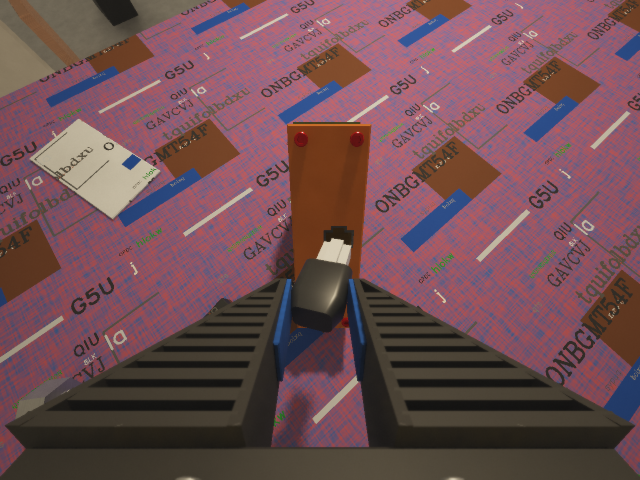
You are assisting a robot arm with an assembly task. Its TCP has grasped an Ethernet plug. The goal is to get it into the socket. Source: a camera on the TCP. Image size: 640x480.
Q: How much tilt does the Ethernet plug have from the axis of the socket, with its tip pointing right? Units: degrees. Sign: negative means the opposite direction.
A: 19
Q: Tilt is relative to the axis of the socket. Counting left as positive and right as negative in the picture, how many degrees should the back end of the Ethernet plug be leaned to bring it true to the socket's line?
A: -19°
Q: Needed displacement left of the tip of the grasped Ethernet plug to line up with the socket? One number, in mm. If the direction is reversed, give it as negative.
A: -1
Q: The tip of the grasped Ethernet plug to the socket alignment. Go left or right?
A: right
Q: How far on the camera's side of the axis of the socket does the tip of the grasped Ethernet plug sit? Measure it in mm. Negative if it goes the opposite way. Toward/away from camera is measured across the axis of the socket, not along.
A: 0
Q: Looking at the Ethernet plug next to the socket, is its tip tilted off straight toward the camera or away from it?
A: Its tip is tilted off toward the camera.
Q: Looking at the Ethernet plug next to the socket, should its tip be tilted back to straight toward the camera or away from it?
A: Its tip should be tilted back away from the camera.
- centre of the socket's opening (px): x=338, y=239
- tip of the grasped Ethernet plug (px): x=337, y=249
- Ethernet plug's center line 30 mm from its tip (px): x=317, y=304
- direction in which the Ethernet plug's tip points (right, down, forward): [0.28, -0.59, 0.75]
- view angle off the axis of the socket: 25°
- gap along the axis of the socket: 11 mm
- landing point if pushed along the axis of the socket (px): x=336, y=238
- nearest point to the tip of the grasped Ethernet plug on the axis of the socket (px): x=340, y=249
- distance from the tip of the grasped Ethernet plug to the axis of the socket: 1 mm
